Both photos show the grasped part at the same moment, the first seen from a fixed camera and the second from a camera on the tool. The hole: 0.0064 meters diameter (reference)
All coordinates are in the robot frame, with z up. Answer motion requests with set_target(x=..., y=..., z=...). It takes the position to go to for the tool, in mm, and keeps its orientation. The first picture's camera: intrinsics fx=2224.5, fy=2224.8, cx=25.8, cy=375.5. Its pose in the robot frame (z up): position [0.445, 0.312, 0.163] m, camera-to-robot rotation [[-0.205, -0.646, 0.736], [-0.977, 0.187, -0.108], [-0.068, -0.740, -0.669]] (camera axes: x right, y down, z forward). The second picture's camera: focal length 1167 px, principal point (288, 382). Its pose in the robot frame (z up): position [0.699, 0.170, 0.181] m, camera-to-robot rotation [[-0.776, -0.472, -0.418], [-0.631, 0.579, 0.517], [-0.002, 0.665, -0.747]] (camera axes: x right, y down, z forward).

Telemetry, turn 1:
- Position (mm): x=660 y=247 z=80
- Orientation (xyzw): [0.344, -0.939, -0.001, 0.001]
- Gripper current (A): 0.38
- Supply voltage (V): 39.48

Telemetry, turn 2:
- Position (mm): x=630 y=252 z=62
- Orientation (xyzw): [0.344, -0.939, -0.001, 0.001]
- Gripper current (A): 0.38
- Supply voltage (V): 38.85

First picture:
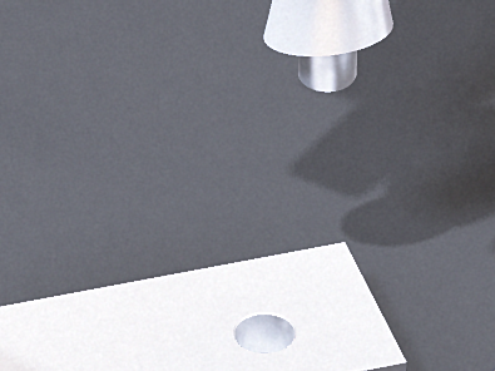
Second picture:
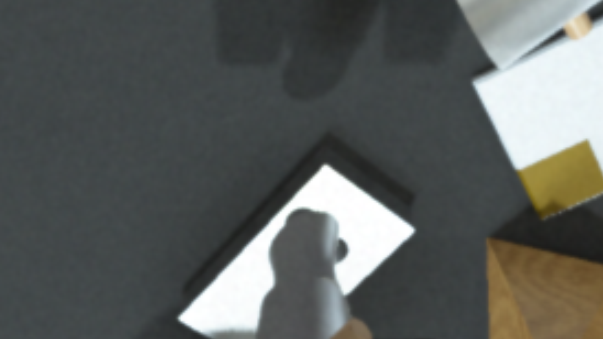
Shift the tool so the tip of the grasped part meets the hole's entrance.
set_target(x=614, y=264, z=42)
